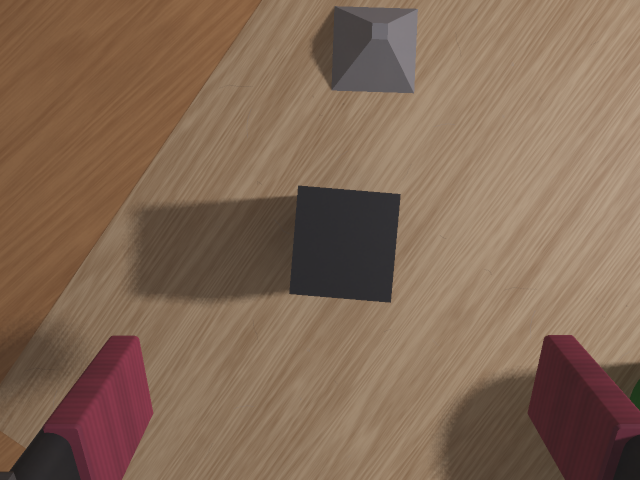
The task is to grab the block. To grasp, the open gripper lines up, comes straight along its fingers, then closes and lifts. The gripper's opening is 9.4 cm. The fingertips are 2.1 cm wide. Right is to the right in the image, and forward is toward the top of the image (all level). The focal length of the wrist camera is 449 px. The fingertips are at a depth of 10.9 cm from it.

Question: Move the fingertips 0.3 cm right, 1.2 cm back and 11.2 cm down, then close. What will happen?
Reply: The fingers miss it, and close on air.
